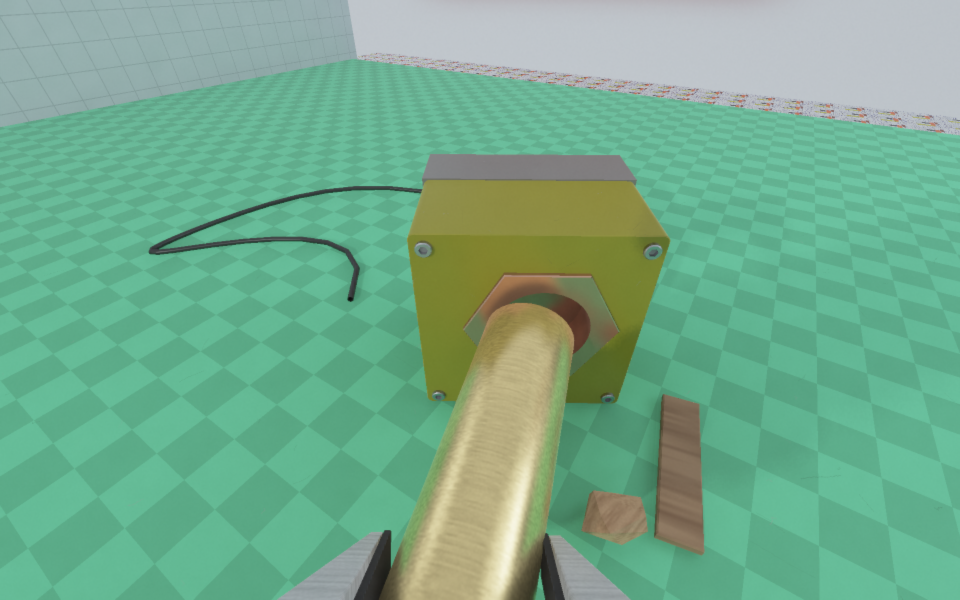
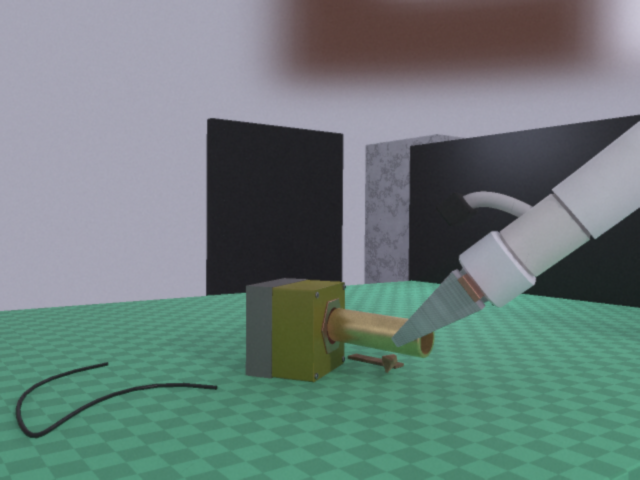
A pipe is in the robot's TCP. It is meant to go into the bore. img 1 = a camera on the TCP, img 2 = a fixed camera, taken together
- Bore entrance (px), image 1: [541, 331]
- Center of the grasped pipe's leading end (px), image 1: [529, 337]
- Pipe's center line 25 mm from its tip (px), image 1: [514, 389]
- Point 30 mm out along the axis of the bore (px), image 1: [549, 392]
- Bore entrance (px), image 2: [333, 325]
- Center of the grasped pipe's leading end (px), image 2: [337, 324]
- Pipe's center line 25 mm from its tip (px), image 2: [357, 328]
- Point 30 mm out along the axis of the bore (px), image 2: [360, 327]
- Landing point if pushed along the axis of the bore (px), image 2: [331, 324]
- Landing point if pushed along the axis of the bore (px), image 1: [527, 326]
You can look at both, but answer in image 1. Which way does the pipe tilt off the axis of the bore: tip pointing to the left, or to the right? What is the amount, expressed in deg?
15° right
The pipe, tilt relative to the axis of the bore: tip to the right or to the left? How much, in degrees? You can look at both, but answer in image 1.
15° right
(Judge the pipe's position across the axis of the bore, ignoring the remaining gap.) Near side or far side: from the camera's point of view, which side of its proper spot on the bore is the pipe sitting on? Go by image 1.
Near side
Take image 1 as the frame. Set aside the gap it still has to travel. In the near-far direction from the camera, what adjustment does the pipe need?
Move it farther from the camera.
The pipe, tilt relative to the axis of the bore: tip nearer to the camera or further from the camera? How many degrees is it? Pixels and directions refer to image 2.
14° further
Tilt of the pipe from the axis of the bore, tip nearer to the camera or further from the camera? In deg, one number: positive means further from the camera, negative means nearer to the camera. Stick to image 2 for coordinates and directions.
+14
